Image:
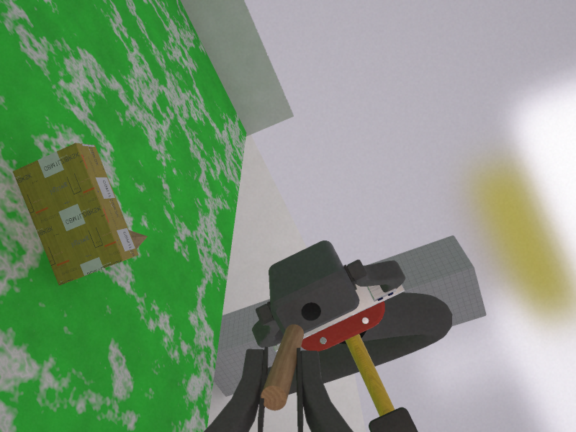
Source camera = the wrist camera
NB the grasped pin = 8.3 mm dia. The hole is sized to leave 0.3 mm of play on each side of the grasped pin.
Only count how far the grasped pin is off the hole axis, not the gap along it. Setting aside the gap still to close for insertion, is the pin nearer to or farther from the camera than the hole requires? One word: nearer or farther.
farther
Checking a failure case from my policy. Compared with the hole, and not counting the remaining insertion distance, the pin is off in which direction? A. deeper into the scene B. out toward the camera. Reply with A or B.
A
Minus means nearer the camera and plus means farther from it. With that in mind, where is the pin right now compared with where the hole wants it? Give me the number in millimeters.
+5 mm
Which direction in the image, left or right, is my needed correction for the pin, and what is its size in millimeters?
Right, 9 mm
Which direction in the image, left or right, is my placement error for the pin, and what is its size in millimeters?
Left, 9 mm
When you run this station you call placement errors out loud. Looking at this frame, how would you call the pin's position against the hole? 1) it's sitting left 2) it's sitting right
1
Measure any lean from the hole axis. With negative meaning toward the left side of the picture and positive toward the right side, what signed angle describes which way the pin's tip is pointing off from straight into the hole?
+10°
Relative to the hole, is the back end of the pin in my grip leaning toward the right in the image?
No
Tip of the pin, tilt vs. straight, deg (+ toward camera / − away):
-9°
